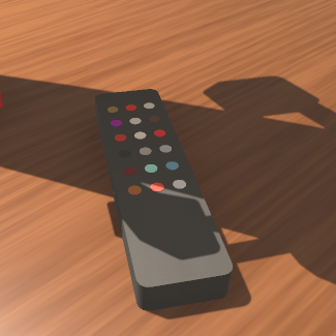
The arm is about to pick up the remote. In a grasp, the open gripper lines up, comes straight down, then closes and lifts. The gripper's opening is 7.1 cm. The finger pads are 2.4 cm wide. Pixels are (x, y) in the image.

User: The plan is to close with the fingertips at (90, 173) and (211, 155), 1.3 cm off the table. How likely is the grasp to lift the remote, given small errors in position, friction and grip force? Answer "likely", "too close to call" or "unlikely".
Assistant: likely
